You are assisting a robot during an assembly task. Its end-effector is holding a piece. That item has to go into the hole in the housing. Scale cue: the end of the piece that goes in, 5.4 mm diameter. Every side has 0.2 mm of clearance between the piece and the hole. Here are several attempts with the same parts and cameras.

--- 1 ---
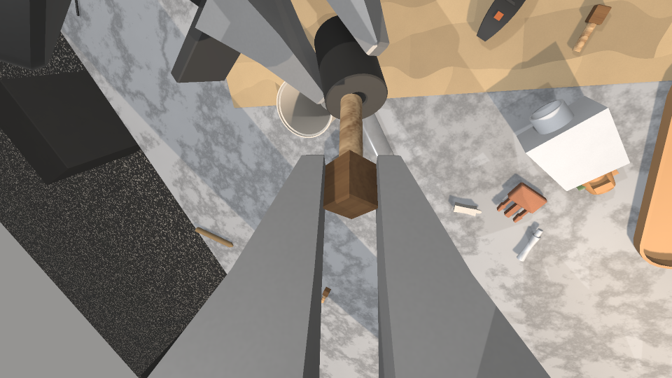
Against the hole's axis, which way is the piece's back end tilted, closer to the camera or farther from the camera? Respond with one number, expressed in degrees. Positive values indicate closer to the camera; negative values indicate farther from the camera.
3

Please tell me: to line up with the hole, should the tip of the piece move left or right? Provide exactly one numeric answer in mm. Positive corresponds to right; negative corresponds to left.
1.5
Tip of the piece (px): (351,101)

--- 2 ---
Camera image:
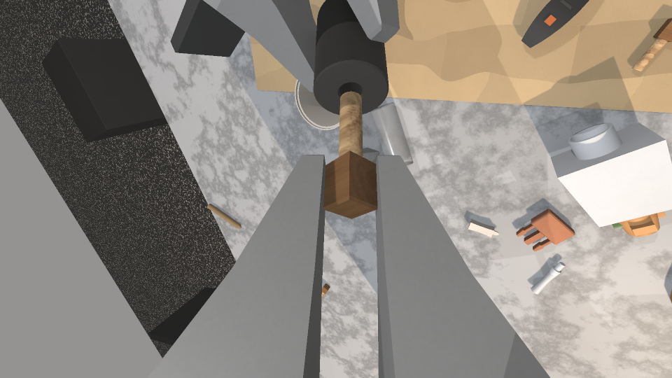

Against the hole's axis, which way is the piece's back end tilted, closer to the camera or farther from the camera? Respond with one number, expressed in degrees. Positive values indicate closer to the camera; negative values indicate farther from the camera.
0

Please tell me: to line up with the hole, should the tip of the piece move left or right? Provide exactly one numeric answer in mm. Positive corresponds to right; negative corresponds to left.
0.0
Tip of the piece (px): (351,99)

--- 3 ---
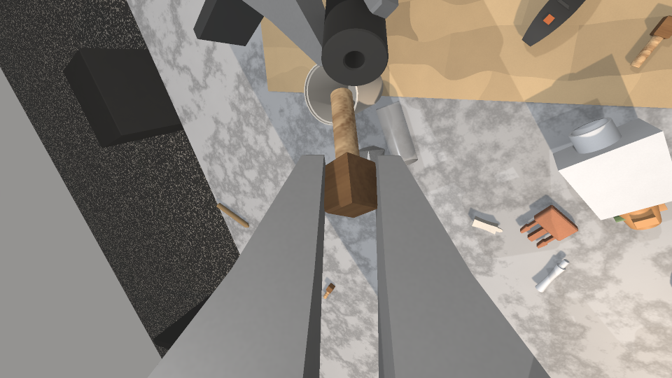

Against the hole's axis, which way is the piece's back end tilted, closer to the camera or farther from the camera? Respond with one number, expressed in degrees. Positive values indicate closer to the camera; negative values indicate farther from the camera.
-7

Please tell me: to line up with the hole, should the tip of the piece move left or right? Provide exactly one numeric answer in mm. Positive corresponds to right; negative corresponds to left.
3.3
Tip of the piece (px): (341,95)

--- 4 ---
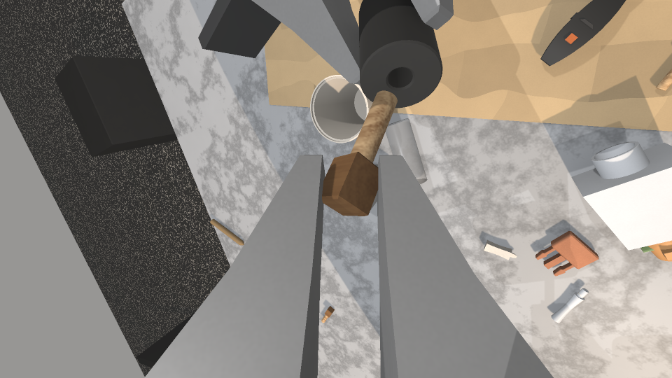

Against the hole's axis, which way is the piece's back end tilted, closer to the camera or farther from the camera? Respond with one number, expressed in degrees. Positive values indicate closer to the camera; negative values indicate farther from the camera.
-5

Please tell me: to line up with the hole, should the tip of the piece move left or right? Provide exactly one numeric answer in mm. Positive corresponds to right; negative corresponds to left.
3.6
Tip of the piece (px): (386,98)

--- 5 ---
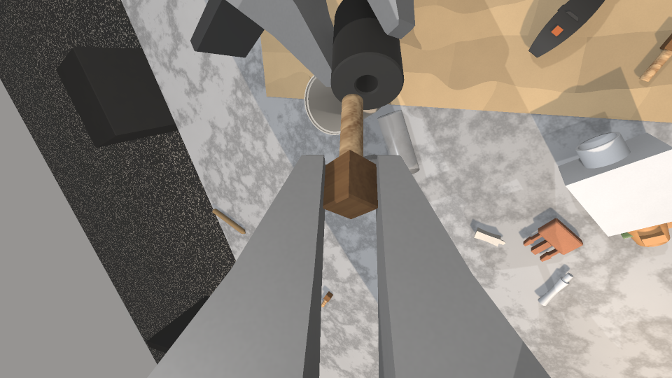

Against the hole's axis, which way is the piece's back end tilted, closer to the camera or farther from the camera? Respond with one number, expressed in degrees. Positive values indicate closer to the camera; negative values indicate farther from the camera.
0

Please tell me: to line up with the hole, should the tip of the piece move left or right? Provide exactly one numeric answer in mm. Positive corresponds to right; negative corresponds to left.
3.7
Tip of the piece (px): (352,102)

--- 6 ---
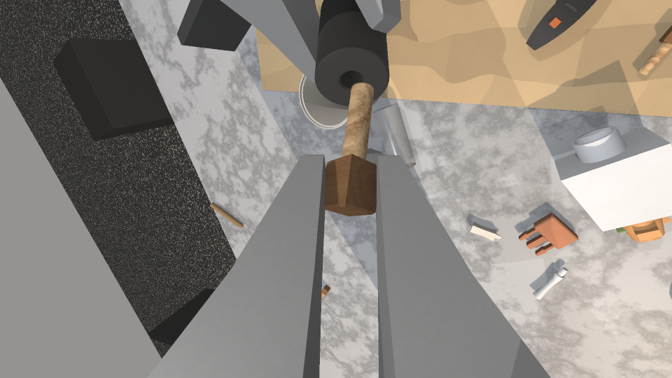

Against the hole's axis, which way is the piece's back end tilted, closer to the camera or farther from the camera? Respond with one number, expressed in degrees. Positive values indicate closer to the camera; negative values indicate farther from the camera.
-12

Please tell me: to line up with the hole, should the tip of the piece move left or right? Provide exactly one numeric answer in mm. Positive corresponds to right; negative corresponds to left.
-2.6
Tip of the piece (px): (362,89)

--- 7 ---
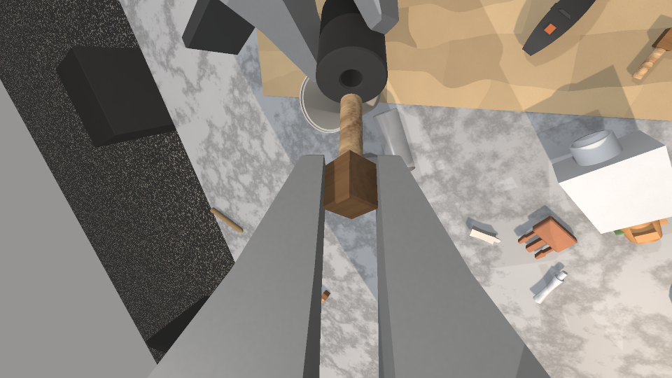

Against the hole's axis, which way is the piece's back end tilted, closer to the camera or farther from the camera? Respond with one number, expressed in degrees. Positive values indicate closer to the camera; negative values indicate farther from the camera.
0

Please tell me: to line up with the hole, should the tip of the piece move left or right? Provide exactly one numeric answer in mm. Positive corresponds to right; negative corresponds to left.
0.0
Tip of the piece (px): (351,101)

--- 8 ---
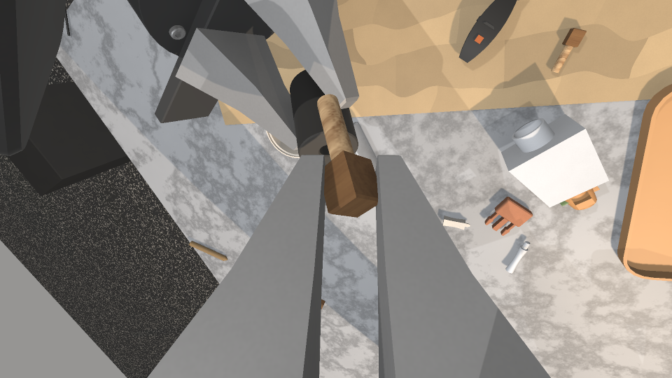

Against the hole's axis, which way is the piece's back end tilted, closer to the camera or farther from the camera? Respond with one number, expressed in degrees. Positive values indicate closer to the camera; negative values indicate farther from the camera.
0
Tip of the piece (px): (327,102)
